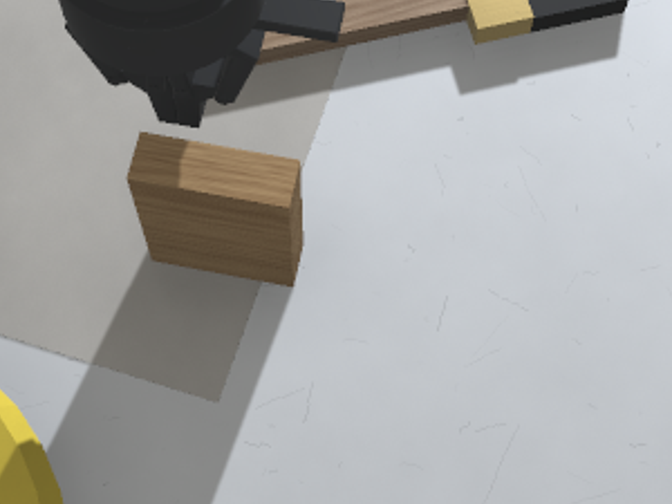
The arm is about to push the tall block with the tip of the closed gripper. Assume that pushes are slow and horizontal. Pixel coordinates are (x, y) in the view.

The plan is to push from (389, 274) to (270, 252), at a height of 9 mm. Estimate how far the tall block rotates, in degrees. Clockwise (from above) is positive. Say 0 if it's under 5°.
0

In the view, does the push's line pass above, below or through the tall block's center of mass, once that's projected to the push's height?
Through it

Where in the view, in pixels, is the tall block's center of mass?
(221, 213)

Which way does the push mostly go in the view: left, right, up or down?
left
